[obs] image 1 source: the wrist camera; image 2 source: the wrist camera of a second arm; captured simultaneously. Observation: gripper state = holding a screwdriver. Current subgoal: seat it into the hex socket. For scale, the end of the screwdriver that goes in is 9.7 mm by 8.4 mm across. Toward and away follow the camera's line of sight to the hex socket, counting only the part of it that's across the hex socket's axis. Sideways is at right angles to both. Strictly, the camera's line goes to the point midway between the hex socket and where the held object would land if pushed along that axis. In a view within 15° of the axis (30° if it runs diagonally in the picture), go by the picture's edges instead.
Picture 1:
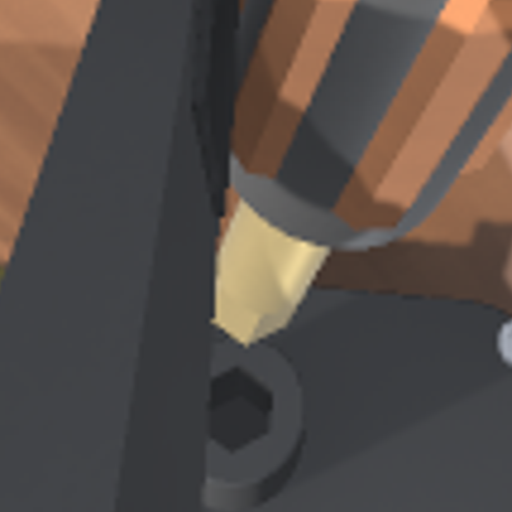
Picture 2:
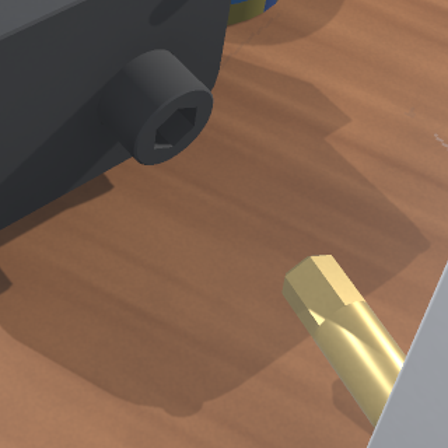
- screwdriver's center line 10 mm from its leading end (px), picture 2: (340, 322)
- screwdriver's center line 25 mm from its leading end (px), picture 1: (294, 205)
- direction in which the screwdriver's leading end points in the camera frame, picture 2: [-0.47, -0.66, 0.58]
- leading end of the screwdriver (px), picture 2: (304, 271)
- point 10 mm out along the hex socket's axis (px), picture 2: (213, 166)
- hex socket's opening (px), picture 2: (175, 128)
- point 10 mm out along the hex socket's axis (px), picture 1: (236, 379)

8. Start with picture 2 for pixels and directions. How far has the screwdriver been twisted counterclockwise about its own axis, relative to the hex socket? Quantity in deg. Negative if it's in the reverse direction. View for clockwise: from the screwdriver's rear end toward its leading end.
3
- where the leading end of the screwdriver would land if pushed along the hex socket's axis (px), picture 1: (245, 403)
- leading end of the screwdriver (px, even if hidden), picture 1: (247, 299)
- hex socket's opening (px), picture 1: (235, 407)

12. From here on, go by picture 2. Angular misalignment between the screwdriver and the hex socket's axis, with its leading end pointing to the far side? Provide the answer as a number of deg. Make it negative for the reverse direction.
5

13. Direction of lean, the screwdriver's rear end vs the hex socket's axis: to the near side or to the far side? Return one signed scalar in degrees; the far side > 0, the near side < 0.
-5
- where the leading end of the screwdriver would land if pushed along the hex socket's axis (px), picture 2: (170, 133)

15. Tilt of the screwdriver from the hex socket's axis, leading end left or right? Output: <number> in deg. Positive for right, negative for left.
8

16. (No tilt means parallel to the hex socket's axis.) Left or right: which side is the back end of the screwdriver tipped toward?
Left
